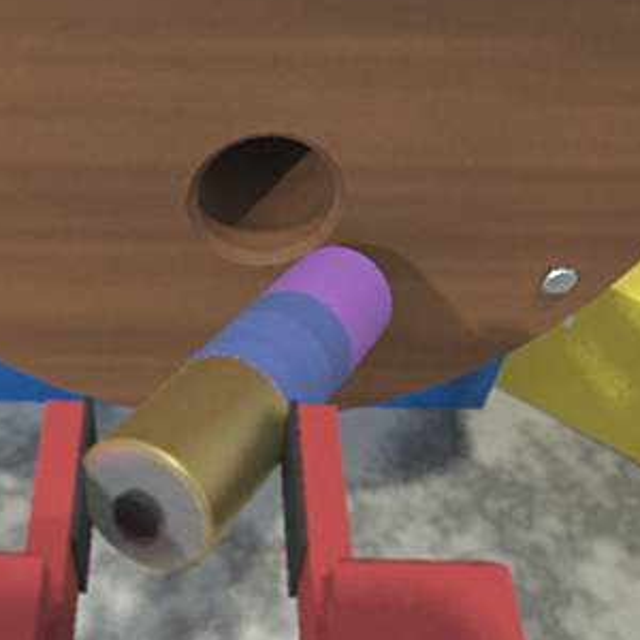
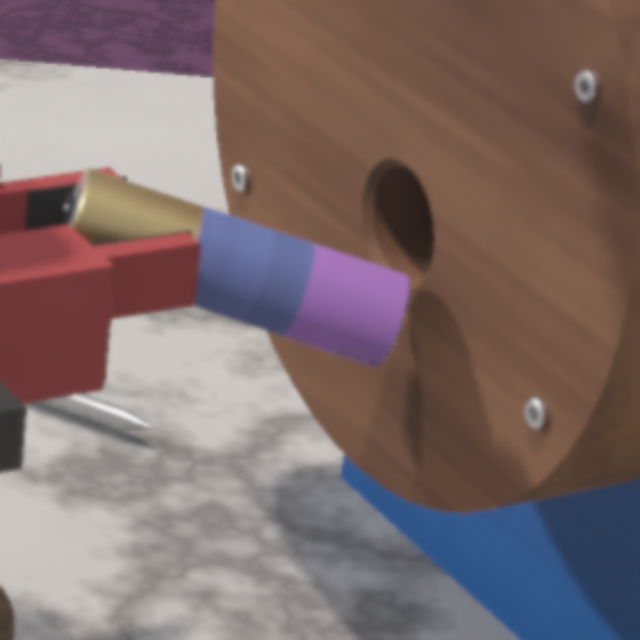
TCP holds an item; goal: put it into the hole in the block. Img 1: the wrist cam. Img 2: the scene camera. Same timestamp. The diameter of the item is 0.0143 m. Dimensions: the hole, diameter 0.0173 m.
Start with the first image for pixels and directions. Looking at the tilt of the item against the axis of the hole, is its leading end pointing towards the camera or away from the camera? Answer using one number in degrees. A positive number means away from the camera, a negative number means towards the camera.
22
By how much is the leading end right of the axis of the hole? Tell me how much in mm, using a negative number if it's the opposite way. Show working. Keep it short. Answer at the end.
Leading end at x=338, y=299, hole at x=266, y=203
Gap along the axis ≈ 5.7 mm
Pushed straight in, it lands at x=334, y=269
Its miss has a component of 62.4 px right
Scale that way ≈ 7.86 px/mm
Offset = 62.4 / 7.86 = 7.9 mm
Final answer: 7.9
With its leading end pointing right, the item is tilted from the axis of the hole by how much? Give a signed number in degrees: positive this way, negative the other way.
24
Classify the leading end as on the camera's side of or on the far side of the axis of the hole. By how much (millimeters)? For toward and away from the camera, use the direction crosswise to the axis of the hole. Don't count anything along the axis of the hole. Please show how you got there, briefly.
The first image: leading end at x=338, y=299, hole at x=266, y=203
The second image: leading end at x=392, y=321, hole at x=397, y=224
Let g be the gap along the axis, d the offset away from the first image's camera, and s the offset to the right in the first image
s ≈ 7.9 mm
In the first image it looks 12.7 mm out along the axis: 0.61 g + 0.79 d - 0.05 s = 12.7
In the second image it looks 2.9 mm out along the axis: 0.85 g + 0.16 d - 0.5 s = 2.9
Solving: g = 5.8 mm, d = 12.1 mm
Final answer: far side, 12.1 mm
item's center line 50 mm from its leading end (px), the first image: x=141, y=510
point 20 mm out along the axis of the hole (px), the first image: x=272, y=317
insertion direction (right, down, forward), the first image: [0.03, -0.81, 0.59]
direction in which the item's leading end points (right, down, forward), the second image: [0.95, 0.32, 0.07]
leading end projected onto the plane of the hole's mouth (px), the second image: x=425, y=316
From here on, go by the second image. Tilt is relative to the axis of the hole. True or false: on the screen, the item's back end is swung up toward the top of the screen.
True
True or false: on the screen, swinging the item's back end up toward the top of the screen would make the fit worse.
True
